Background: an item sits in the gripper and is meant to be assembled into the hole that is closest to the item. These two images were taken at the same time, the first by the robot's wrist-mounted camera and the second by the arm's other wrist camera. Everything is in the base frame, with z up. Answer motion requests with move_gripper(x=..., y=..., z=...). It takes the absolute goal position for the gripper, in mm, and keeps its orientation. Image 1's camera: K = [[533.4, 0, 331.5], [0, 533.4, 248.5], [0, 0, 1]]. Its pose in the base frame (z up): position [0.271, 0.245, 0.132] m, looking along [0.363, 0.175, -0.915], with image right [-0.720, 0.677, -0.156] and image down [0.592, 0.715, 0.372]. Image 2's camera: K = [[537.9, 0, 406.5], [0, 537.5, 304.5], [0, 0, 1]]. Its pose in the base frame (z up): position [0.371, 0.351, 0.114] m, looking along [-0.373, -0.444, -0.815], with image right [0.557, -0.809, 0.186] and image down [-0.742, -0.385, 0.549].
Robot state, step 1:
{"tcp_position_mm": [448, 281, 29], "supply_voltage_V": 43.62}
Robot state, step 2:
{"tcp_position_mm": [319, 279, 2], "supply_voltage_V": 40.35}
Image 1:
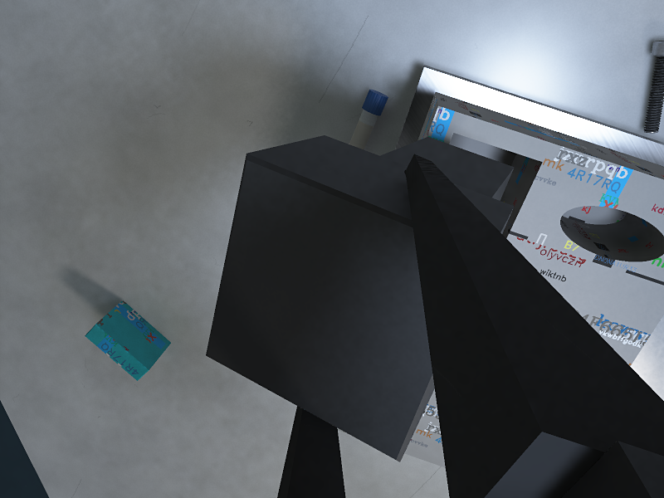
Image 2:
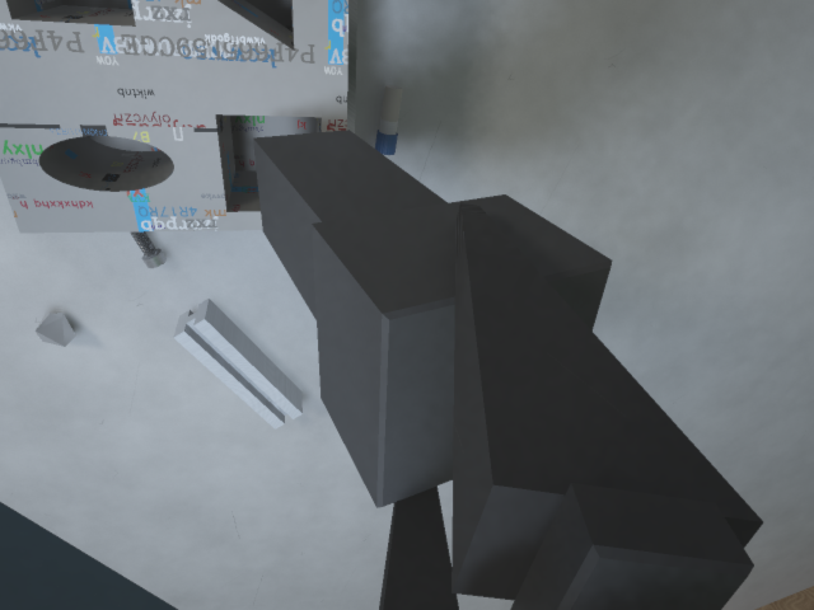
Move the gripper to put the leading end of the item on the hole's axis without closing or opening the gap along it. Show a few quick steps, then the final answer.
Now at [319, 279, 2]
Move by [-7, 12, 0]
x: 319 - 7 = 312
y: 279 + 12 = 291
z: 2 + 0 = 2
Answer: move_gripper(x=312, y=291, z=2)

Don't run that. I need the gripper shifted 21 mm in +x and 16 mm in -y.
move_gripper(x=340, y=263, z=2)
